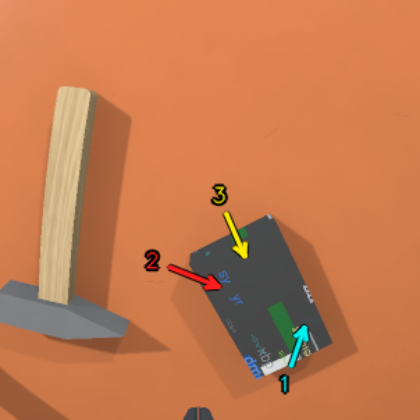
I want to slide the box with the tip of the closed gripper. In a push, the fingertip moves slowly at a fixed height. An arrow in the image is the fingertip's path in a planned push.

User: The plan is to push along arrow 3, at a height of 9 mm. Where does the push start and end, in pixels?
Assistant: From [226, 213] to [244, 255]

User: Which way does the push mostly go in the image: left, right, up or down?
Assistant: down

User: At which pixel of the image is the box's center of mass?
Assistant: [263, 300]

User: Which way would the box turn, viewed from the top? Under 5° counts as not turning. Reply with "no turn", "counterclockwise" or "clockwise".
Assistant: no turn
